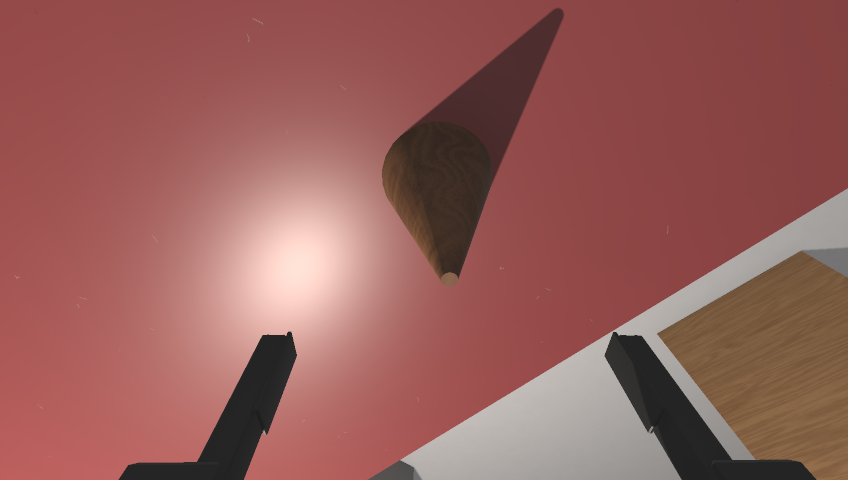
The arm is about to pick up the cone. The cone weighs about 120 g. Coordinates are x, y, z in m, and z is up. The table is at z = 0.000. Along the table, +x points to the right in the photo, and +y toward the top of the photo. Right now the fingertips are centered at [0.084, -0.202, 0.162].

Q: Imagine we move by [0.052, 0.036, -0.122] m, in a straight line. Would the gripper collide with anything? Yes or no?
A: No

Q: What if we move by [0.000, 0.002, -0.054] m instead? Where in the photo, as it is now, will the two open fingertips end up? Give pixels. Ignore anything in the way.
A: [333, 241] and [550, 242]

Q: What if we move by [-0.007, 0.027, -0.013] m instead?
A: [265, 236] and [586, 238]

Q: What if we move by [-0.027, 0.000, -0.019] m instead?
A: [227, 301] and [500, 302]

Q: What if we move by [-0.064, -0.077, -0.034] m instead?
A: [209, 408] and [400, 408]

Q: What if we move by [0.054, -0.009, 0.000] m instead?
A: [480, 364] and [776, 364]

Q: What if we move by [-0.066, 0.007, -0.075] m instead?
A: [195, 209] and [394, 210]
